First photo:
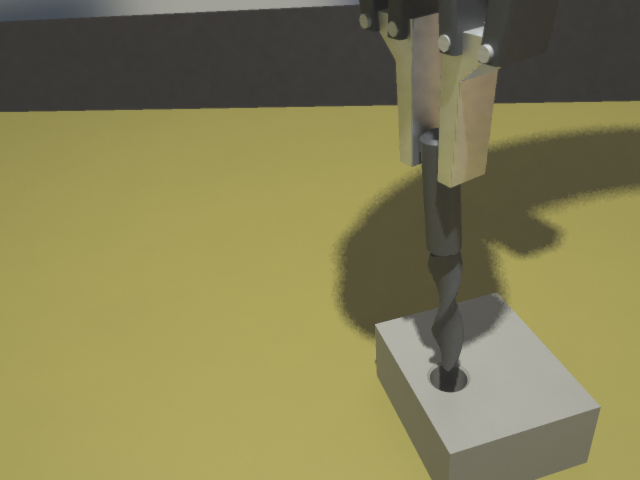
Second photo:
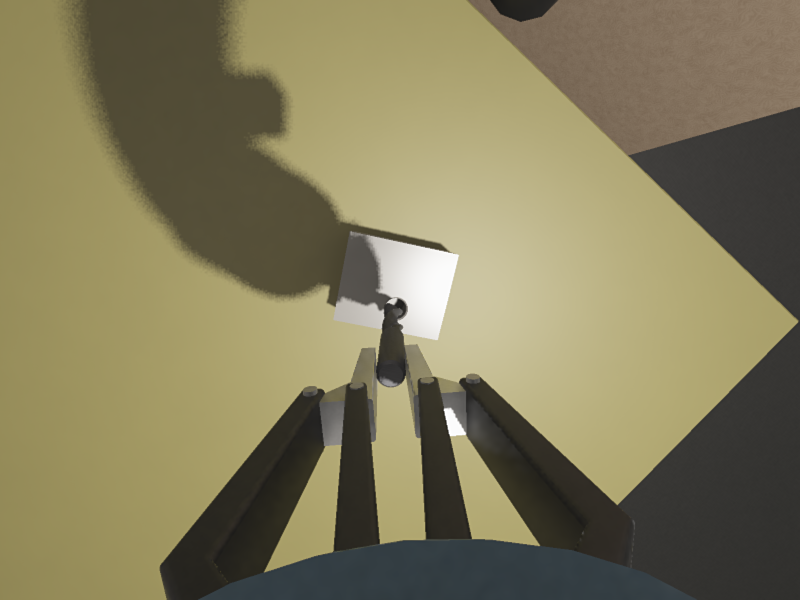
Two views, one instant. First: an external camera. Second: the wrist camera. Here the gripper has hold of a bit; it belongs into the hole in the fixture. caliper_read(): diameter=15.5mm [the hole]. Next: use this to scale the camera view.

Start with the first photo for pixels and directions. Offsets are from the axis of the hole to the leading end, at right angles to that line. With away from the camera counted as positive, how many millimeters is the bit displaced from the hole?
2.6 mm

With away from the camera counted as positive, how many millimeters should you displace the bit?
-2.6 mm

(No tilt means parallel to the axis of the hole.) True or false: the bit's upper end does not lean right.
true

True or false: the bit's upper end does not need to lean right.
false
